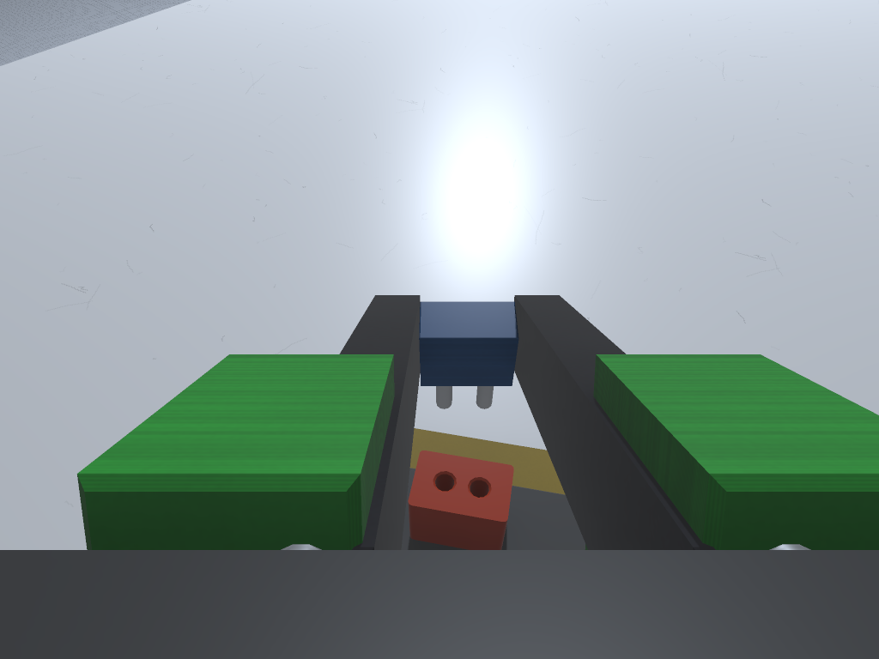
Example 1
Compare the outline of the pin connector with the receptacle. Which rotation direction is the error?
Counterclockwise
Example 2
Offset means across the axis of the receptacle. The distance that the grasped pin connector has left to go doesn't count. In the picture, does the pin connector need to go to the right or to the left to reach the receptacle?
It needs to go to the right.
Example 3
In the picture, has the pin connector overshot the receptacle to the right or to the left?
It has overshot to the left.
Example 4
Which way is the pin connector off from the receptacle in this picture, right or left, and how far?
Left, 1.4 mm
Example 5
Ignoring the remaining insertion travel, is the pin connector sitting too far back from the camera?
Yes.
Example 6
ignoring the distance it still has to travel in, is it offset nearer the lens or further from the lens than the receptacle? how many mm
further from the lens, 5.5 mm
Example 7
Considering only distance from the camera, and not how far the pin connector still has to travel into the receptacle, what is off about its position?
It is too far from the camera
